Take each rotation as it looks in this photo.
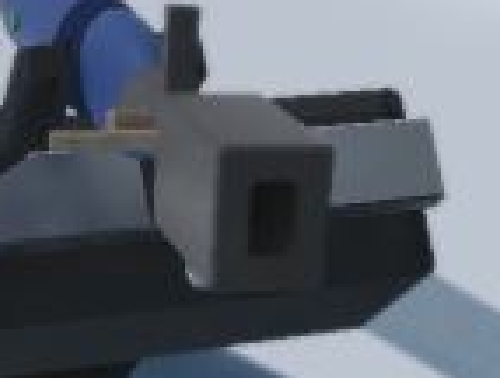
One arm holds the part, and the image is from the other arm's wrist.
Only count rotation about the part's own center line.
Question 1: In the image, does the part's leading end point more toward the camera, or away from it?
toward

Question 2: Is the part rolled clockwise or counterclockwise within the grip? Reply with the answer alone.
clockwise
